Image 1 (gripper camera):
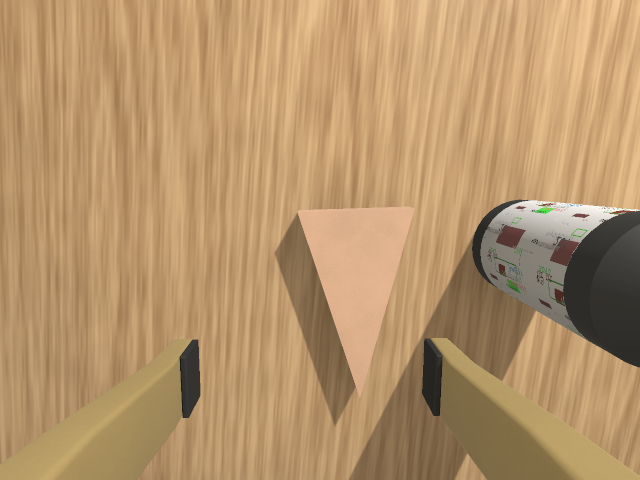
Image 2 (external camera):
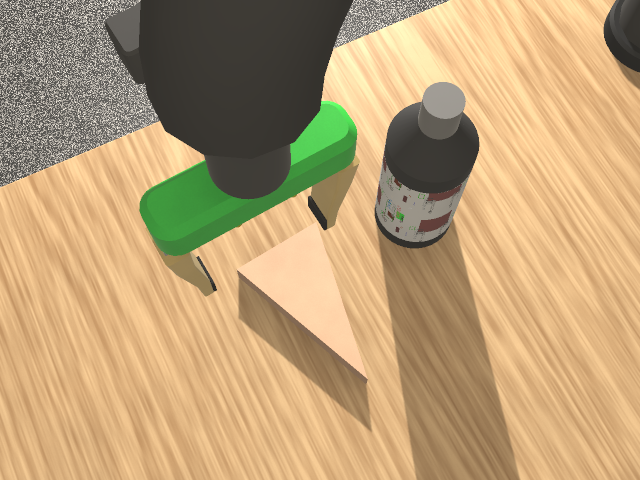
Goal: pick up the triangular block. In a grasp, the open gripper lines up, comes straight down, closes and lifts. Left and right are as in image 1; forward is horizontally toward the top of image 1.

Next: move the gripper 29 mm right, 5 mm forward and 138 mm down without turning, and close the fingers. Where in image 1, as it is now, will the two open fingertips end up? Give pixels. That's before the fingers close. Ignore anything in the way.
(297, 268) and (411, 268)

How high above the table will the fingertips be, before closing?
13 mm

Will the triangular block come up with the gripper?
Yes
